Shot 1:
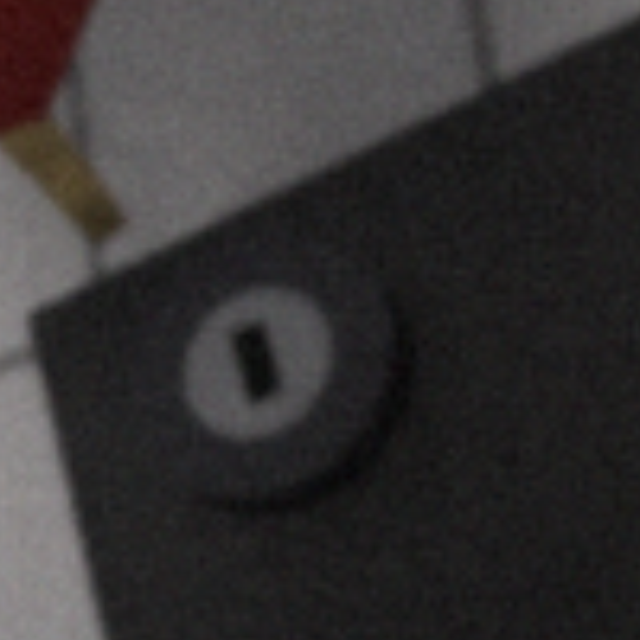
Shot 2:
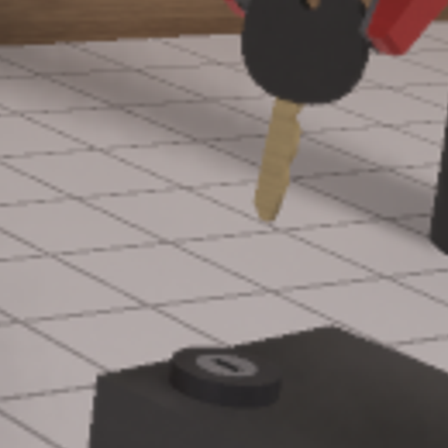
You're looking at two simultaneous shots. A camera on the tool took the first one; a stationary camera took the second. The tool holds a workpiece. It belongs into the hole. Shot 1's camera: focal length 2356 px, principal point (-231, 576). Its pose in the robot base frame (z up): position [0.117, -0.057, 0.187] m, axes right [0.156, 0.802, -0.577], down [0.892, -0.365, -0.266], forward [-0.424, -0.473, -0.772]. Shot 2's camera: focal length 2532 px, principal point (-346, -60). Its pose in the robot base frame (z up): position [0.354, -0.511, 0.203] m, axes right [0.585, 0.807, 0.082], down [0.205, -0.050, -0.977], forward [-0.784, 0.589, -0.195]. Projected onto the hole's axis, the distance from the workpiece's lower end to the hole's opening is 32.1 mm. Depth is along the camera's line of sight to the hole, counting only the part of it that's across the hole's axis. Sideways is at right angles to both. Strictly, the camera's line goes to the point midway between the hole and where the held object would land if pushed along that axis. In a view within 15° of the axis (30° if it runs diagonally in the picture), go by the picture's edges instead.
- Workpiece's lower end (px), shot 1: (107, 226)
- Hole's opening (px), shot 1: (256, 362)
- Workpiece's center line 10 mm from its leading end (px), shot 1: (50, 160)
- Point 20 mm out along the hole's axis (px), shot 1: (142, 271)
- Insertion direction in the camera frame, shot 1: [0.58, 0.27, 0.77]
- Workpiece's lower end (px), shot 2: (267, 220)
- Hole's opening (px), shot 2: (226, 365)
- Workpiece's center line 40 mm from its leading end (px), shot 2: (307, 31)
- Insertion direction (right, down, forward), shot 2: [-0.08, 0.98, 0.19]
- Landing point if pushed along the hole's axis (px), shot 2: (247, 368)
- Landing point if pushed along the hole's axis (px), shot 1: (298, 381)

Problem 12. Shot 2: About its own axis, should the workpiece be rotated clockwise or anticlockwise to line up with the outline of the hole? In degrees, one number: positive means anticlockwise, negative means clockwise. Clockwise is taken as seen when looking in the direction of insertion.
-12

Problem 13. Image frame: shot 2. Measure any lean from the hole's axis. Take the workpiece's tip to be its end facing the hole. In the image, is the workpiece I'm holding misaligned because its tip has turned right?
No

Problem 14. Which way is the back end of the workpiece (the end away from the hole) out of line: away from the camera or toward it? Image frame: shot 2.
Away from the camera

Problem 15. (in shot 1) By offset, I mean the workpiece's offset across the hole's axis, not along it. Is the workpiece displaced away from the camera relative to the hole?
No

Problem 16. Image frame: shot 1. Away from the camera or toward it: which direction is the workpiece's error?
Toward the camera.
